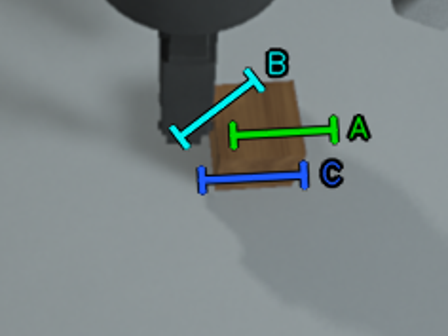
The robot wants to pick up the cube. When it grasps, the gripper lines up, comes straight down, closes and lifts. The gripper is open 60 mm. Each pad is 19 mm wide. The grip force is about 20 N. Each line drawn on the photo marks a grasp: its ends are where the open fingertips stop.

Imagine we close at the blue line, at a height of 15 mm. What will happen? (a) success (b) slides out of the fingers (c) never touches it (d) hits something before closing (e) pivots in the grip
a
